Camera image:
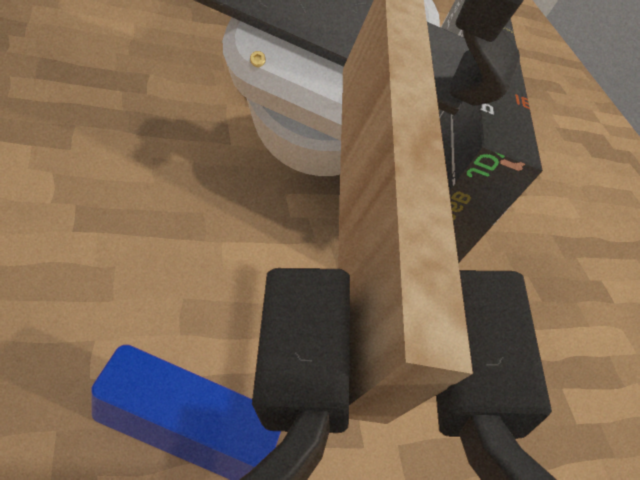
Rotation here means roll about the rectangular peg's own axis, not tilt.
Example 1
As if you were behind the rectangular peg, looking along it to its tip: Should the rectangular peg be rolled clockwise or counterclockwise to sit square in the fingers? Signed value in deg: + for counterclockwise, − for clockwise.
21

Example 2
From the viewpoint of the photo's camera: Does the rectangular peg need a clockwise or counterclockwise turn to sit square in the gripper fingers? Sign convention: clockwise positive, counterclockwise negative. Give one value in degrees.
-21

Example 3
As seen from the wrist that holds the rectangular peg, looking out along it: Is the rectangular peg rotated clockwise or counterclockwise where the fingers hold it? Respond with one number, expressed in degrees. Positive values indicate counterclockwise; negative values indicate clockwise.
-21

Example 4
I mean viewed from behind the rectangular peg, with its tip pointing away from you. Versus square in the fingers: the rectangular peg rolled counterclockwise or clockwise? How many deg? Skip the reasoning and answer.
Clockwise, 21°
